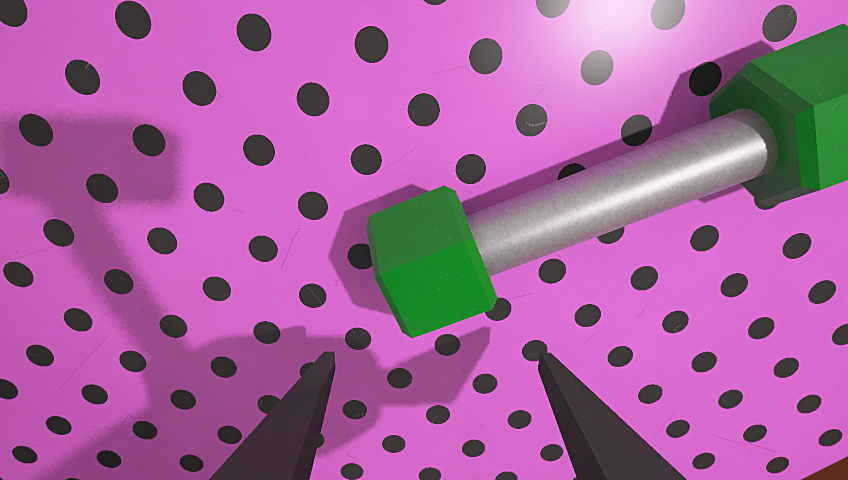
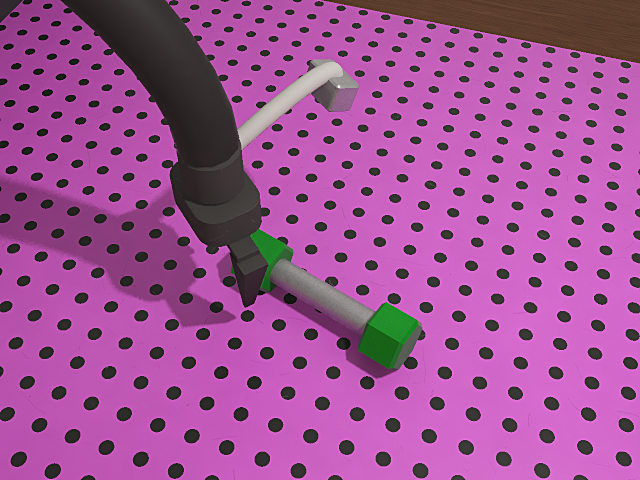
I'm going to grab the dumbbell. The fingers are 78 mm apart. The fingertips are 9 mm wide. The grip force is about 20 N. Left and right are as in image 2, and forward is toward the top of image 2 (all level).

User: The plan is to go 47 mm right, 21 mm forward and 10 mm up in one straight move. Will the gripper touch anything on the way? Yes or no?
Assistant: No
